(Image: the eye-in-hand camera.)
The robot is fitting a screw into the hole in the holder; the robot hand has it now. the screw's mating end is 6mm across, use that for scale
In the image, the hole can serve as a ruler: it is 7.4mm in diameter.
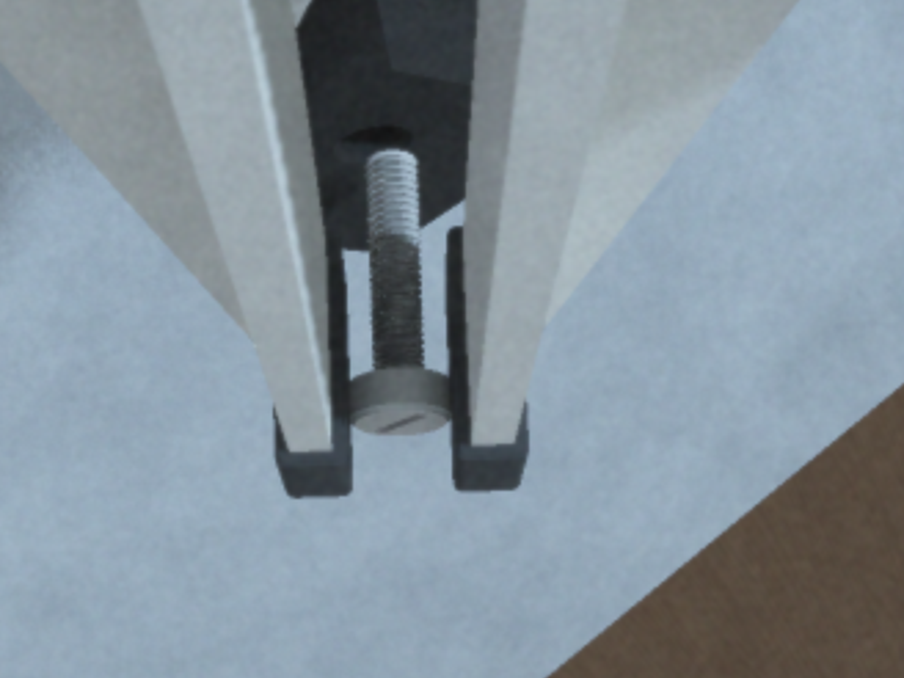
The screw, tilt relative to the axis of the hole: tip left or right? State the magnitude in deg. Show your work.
Tip at [391, 161]
30 mm back along its center line: [400, 416]
If it were straight, that would be at [442, 413]
The difference has a component of 41.9 px left
At about 9.07 px/mm, that's 41.9 / 9.07 = 4.6 mm
Its tail end leans asin(4.6 / 30) = 9° that way, so its tip points right
Answer: right, 9°
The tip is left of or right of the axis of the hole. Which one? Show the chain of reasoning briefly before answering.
Tip at [391, 161], hole at [373, 144]
Gap along the axis ≈ 2.7 mm
Pushed straight in, it lands at [386, 139]
Its miss has a component of 14.6 px right
Scale that way ≈ 8.8 px/mm
Offset = 14.6 / 8.8 = 1.7 mm
Answer: right
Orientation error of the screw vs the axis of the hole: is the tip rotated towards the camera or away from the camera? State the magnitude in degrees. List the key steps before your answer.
If it were straight, the screw would be seen about 66° from end-on
It's seen about 65° from end-on
Its tail end leans 66 - 65 = 1° towards the camera, so its tip points away from the camera
Answer: away, 1°
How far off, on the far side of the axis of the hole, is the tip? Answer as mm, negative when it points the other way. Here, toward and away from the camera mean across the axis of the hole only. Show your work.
Tip at [391, 161], hole at [373, 144]
Gap along the axis ≈ 2.7 mm
Pushed straight in, it lands at [386, 139]
Its miss has a component of 2.6 px towards the camera
Scale that way ≈ 3.76 px/mm
Offset = 2.6 / 3.76 = 0.7 mm
Answer: -0.7
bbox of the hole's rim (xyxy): [341, 129, 404, 159]
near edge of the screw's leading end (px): [389, 149]
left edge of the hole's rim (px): [341, 151]
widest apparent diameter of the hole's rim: 65 px
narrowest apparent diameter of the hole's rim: 27 px
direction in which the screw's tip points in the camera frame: [-0.04, -0.99, 0.17]
